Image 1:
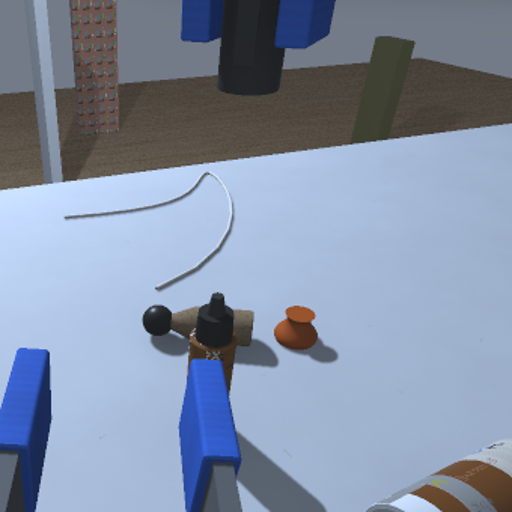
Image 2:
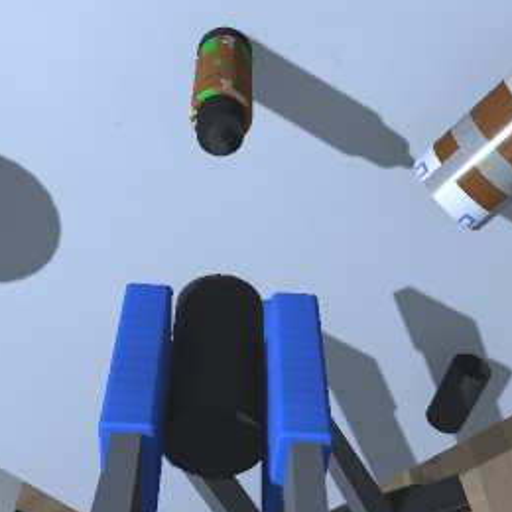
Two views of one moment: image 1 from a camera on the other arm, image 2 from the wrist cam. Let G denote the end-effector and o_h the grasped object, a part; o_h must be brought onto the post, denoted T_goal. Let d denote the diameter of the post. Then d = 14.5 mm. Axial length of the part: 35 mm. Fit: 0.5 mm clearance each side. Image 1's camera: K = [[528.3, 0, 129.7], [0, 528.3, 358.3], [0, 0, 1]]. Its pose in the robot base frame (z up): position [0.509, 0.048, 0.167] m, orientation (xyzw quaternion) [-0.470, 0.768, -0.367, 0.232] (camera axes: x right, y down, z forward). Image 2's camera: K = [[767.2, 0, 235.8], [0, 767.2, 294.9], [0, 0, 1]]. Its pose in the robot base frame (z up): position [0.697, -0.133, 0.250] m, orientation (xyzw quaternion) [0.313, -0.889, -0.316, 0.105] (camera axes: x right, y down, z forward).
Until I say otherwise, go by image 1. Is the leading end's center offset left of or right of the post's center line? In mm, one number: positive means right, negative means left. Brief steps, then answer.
Leading end at (247, 88), post at (218, 295)
Gap along the axis ≈ 67.8 mm
Pushed straight on, it lands at (223, 295)
Its miss has a component of 5.7 px right
Scale that way ≈ 2.8 px/mm
Offset = 5.7 / 2.8 = 2.0 mm
Answer: 2.0
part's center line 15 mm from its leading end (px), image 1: (255, 26)
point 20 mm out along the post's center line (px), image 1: (223, 244)
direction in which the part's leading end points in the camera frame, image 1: [0.01, 0.78, 0.62]
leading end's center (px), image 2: (219, 308)
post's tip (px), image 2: (219, 147)
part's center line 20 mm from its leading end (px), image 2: (216, 380)
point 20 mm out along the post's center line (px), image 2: (217, 186)
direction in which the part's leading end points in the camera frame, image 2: [0.01, -0.63, 0.78]
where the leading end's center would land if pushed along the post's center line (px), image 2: (226, 144)
